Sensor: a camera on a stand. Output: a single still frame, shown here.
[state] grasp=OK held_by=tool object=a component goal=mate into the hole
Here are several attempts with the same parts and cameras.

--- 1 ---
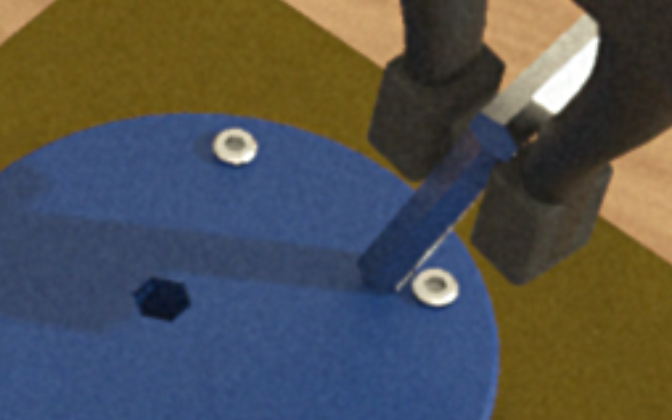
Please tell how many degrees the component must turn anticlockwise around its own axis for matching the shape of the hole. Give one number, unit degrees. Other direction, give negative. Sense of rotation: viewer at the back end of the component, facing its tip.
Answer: -1
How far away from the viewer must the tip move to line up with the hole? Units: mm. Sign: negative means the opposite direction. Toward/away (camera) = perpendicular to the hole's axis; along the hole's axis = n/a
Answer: -8.2
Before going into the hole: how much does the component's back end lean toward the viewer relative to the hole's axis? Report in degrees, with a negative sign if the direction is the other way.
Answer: 14
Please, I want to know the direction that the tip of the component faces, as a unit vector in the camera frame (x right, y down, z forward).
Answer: [-0.19, 0.25, 0.95]

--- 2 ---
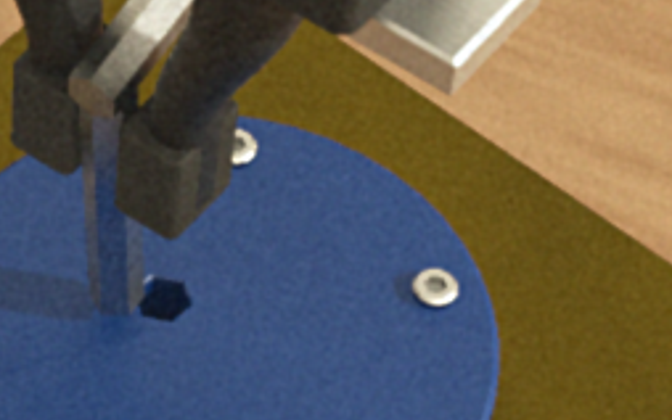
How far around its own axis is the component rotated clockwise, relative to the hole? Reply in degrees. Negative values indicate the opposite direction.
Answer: -9
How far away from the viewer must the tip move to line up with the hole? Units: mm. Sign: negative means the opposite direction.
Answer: 2.7
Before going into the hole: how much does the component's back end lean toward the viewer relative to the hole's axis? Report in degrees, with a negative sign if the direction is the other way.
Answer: 6
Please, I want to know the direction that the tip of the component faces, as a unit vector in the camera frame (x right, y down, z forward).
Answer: [0.08, 0.43, 0.90]

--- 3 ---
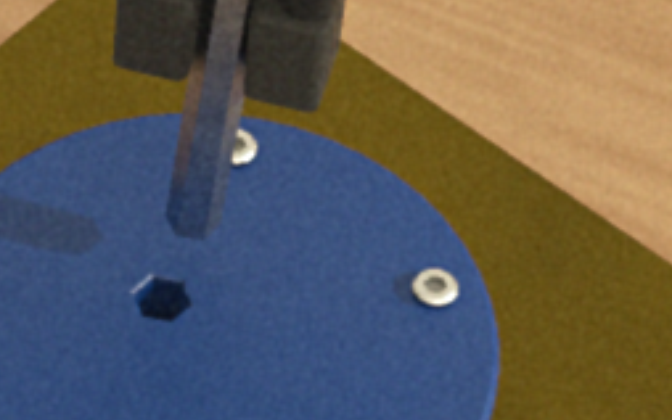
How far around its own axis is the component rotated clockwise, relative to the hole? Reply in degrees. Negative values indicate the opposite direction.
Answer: -5
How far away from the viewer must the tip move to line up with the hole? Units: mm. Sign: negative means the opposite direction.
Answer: -6.7
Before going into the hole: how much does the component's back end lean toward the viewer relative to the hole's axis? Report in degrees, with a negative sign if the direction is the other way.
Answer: -4
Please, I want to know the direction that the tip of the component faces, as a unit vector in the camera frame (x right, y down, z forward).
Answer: [-0.05, 0.57, 0.82]

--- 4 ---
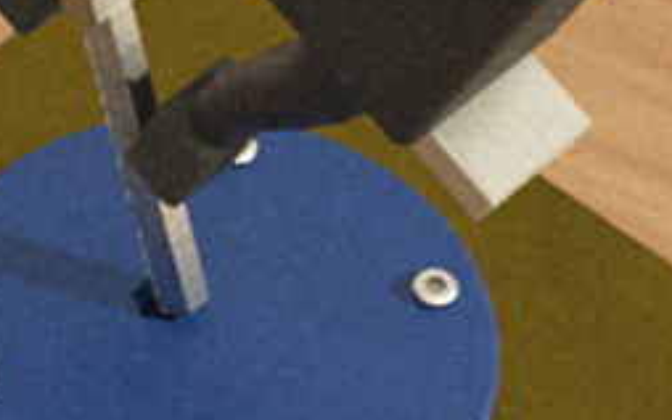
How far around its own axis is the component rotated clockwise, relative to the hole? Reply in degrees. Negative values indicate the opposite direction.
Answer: 2
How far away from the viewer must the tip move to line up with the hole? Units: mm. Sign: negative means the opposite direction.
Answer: 1.2
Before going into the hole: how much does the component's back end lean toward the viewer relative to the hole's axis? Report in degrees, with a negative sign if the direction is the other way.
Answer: -14
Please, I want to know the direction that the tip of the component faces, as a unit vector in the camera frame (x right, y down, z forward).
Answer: [0.27, 0.70, 0.66]

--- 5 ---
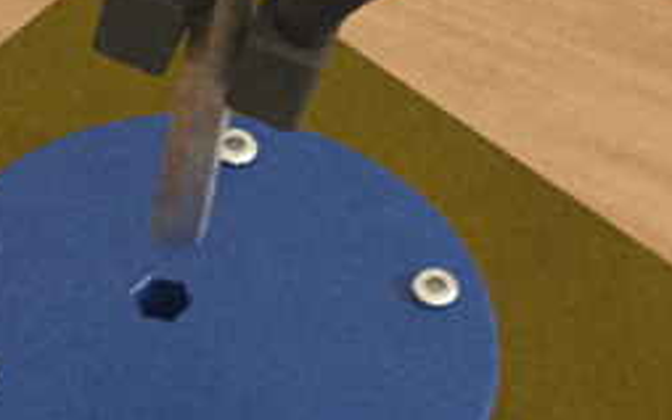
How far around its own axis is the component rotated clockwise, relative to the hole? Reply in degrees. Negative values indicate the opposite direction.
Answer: -20
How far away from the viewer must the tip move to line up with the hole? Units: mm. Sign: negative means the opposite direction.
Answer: 3.2
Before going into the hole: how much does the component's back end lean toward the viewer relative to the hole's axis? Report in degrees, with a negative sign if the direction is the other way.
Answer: -5
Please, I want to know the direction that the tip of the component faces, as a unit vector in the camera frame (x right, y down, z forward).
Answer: [-0.07, 0.58, 0.81]

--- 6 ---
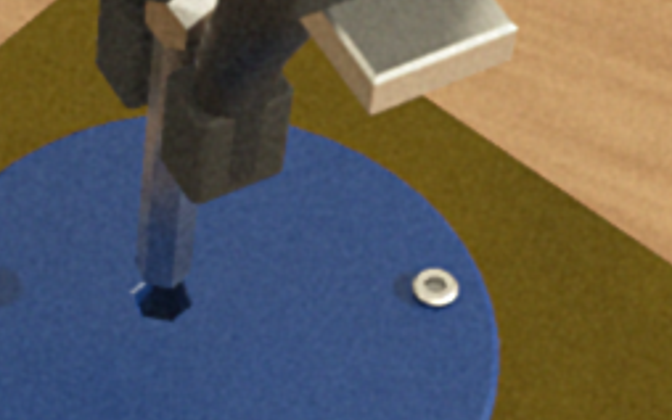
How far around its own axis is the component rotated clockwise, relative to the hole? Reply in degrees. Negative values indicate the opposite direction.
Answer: 0
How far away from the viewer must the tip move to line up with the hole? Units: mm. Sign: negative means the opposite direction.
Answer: 4.2
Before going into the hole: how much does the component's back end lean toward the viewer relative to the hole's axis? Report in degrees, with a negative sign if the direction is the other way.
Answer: 0
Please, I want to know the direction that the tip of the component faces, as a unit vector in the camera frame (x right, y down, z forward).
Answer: [0.01, 0.51, 0.86]

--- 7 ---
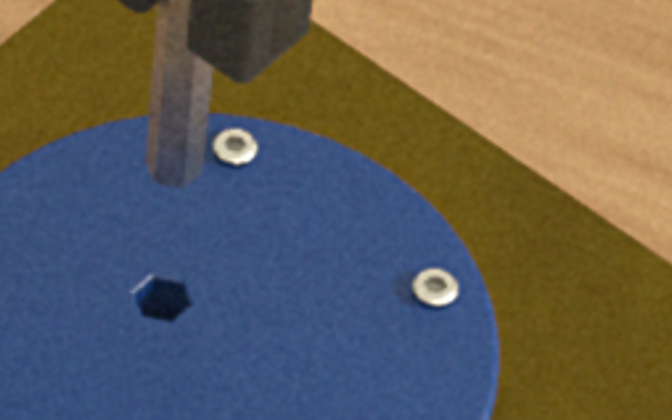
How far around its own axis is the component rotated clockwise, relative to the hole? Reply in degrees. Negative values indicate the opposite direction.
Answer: 0
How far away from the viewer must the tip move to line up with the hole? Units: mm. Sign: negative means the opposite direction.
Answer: 0.0
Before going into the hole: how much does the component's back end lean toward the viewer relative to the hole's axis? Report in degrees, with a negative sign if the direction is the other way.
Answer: 0
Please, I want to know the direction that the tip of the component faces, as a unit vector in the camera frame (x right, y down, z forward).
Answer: [0.01, 0.51, 0.86]

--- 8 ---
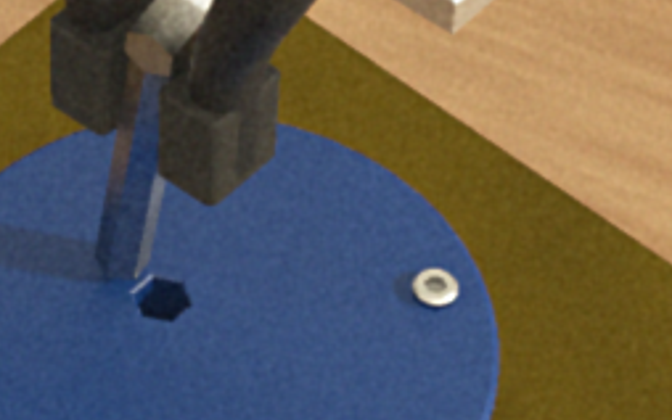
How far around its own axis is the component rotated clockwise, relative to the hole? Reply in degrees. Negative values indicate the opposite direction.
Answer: -9
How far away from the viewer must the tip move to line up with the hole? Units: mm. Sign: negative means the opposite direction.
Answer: -4.5
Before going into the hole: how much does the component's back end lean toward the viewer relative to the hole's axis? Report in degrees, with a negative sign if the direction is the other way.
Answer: 5
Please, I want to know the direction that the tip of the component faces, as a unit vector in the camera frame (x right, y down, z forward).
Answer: [-0.04, 0.44, 0.90]
